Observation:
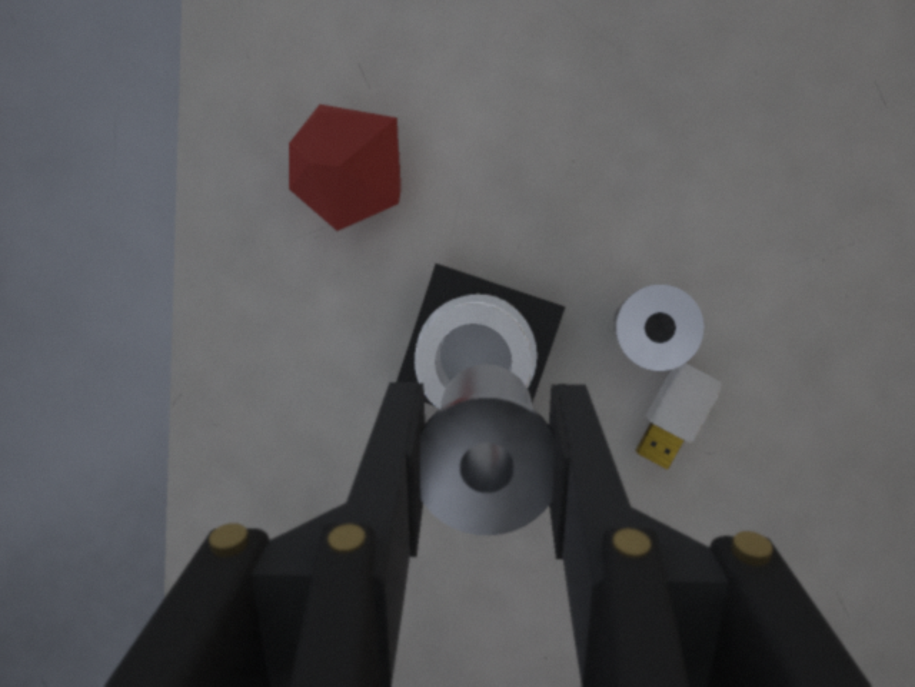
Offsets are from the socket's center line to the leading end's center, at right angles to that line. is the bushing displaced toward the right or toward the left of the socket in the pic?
toward the right
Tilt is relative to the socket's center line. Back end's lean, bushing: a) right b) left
a
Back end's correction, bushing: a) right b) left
b
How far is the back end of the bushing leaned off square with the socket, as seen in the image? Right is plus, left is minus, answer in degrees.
1.6°
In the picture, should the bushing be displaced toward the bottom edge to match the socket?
No
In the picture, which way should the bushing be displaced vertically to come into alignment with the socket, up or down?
Up
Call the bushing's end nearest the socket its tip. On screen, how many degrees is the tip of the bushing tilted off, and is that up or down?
11.6°, up
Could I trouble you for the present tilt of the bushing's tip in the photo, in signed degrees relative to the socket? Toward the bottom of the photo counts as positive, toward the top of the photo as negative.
-11.6°
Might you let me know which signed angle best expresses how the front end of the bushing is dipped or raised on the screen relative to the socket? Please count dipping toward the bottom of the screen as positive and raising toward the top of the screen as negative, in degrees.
-11.6°
